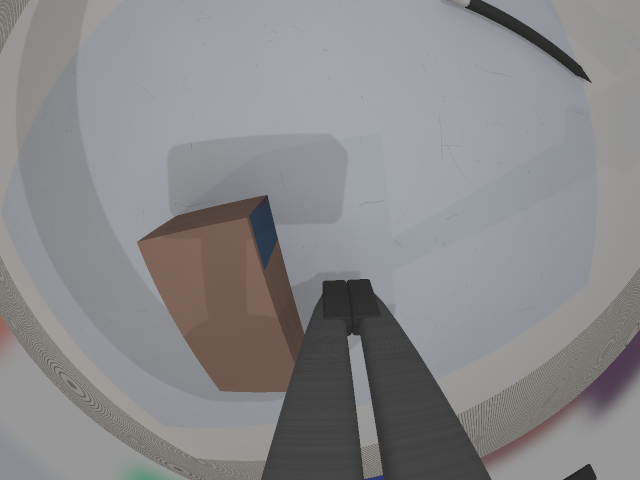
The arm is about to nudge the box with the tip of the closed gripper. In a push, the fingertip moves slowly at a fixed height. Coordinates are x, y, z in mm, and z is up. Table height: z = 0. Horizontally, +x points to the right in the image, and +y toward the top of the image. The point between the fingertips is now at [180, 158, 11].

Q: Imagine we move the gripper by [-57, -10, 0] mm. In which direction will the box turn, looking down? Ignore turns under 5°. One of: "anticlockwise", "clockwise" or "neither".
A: neither
